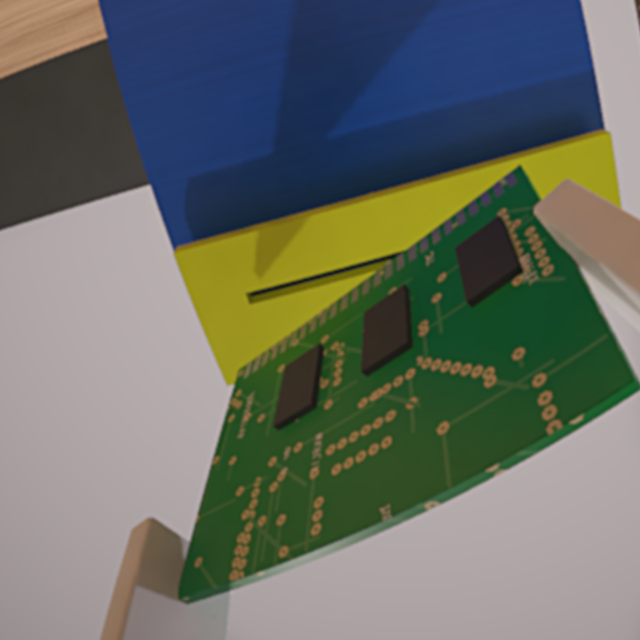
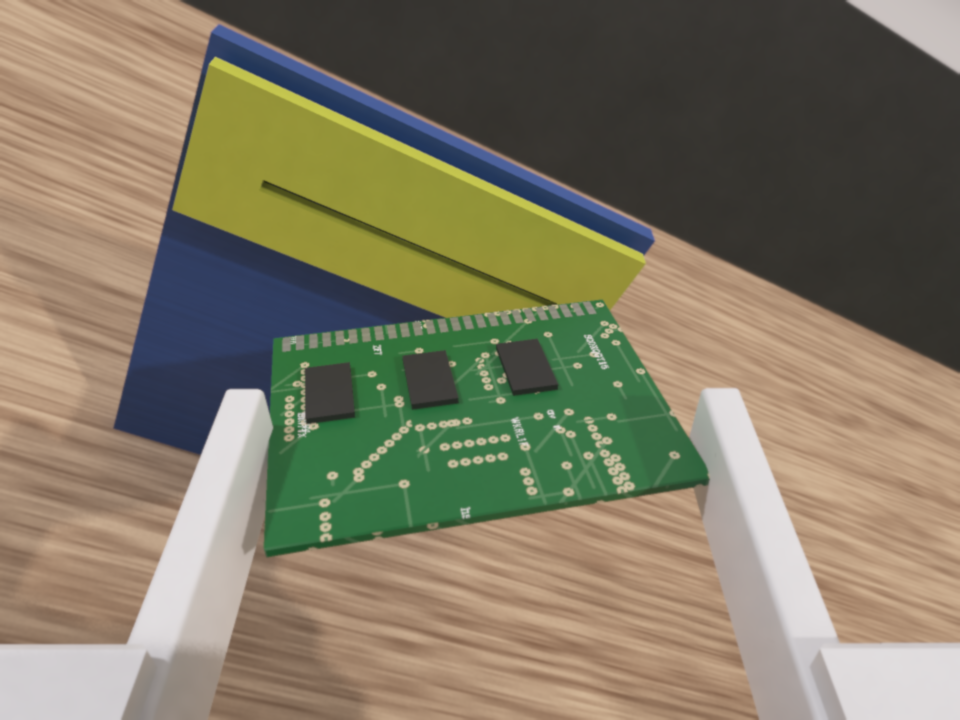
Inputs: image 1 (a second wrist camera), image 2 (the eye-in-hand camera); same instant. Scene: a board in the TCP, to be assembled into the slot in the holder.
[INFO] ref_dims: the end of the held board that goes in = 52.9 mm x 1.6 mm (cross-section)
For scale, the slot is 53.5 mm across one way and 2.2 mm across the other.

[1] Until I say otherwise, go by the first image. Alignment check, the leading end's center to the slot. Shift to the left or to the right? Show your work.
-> Leading end at [368, 283], slot at [406, 256]
Gap along the axis ≈ 12.6 mm
Pushed straight in, it lands at [361, 252]
Its miss has a component of 41.8 px to the left
Scale that way ≈ 6.27 px/mm
Offset = 41.8 / 6.27 = 6.7 mm
Answer: right
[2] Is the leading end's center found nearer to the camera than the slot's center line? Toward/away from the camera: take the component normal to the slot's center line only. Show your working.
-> The first image: leading end at [368, 283], slot at [406, 256]
The second image: leading end at [443, 321], slot at [416, 250]
Let g be the gap along the axis, d the offset away from the first image's camera, and s the offset to the right in the first image
s ≈ -6.7 mm
In the first image it looks 1.4 mm out along the axis: 0.38 g + 0.92 d + 0.09 s = 1.4
In the second image it looks 10.6 mm out along the axis: 0.53 g - 0.82 d - 0.22 s = 10.6
Solving: g = 12.6 mm, d = -3.0 mm
Answer: yes
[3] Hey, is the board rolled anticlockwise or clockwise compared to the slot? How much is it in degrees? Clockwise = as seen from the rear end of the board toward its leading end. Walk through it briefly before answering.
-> Across its leading end, its midline runs from [245, 369] to [519, 171]
Matched to the slot, that would run from [200, 313] to [550, 242]
So it's rolled about 27° anticlockwise
Answer: anticlockwise, 27°
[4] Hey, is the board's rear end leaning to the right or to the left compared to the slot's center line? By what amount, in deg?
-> left, 9°
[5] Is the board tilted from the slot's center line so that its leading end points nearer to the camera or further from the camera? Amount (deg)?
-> nearer, 8°
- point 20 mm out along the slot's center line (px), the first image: [429, 309]
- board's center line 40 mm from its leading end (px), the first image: [358, 530]
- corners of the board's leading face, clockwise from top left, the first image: [241, 366], [515, 166], [522, 175], [249, 372]
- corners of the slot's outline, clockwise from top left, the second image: [263, 180], [556, 303], [550, 311], [260, 191]
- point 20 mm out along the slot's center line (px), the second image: [407, 322]
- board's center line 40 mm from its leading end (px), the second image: [497, 511]
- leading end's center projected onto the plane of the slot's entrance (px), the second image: [446, 277]
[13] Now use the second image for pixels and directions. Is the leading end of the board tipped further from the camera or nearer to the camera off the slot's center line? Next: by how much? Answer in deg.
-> further, 5°
